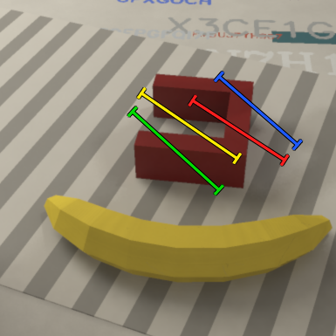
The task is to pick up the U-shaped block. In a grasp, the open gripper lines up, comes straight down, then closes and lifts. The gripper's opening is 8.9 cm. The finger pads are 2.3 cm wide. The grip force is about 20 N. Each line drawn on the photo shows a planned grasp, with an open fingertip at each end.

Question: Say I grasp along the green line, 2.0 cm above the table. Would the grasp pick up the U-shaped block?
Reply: Yes.
